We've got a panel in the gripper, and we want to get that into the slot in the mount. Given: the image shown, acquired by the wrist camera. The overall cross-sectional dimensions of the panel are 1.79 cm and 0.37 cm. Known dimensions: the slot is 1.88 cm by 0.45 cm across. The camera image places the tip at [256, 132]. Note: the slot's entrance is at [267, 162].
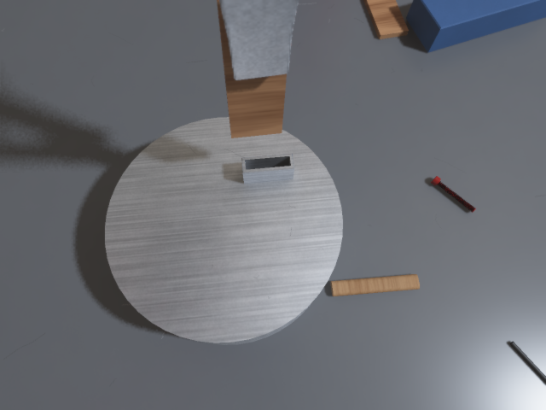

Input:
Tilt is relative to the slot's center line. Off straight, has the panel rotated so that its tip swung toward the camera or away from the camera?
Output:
Toward the camera
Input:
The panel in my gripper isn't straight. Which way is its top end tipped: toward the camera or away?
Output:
Away from the camera.
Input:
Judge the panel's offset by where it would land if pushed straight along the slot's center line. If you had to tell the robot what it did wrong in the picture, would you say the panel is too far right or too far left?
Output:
I'd say it's too far left.
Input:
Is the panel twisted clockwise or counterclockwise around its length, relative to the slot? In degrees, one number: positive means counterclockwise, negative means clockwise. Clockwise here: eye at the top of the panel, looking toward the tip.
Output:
+3
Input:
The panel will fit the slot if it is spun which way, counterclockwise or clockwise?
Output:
clockwise
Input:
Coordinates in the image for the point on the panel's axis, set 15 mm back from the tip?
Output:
[255, 102]
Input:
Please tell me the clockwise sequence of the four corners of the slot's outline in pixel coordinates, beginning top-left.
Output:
[244, 159], [289, 156], [291, 165], [245, 169]
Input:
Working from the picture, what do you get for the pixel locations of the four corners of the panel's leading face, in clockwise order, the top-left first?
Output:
[230, 130], [280, 125], [281, 133], [231, 138]
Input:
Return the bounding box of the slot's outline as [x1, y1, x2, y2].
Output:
[244, 156, 291, 169]
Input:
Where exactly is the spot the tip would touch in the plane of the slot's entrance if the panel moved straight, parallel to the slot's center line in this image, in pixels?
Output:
[257, 163]
